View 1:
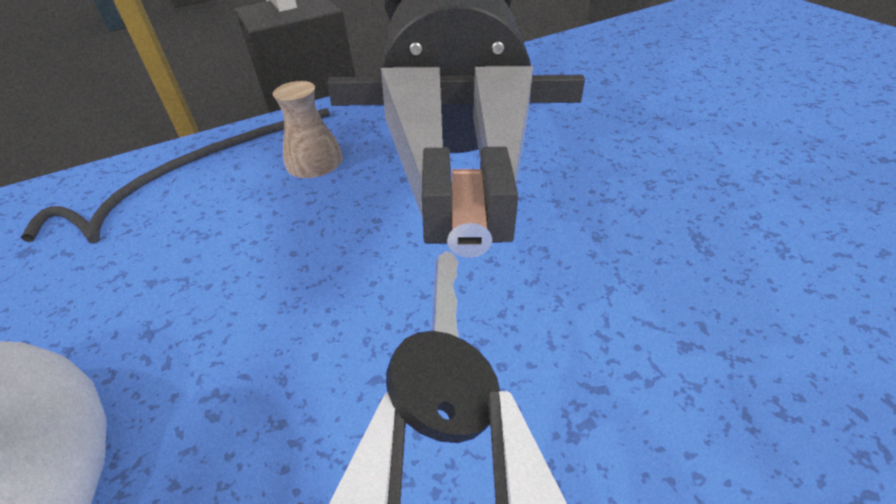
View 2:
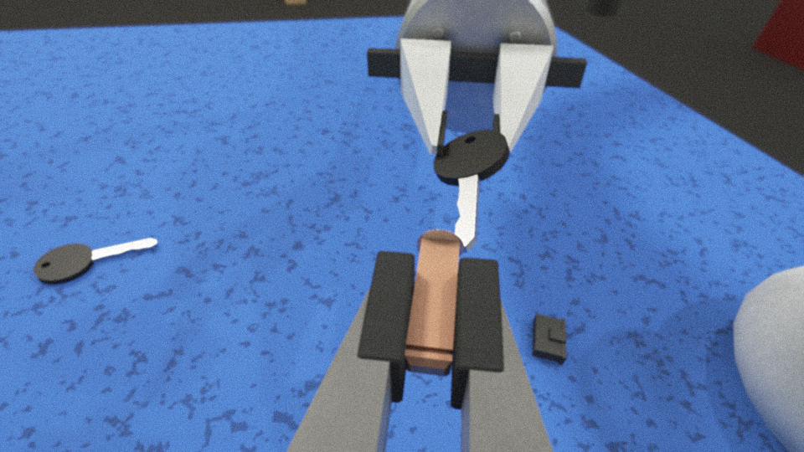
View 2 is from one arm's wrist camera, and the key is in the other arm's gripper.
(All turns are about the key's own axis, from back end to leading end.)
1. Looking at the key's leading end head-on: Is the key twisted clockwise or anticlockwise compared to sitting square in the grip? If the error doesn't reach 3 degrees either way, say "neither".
anticlockwise
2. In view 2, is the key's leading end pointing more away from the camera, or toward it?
toward
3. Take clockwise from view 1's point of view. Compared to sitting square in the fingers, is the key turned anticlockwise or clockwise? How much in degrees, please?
22.9 degrees clockwise
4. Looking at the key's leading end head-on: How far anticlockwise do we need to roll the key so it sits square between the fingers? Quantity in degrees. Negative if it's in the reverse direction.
-22.9
